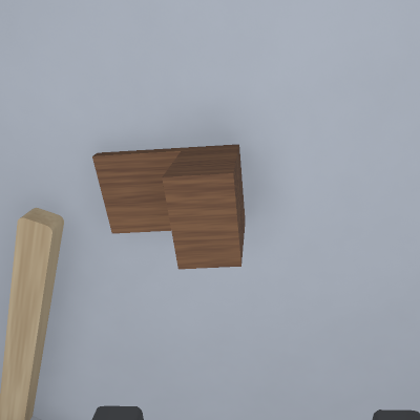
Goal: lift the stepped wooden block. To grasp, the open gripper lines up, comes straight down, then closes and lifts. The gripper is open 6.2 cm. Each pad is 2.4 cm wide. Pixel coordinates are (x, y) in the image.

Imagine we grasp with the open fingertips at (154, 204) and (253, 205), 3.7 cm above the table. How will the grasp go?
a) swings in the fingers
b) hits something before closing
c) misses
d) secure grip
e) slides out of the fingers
d
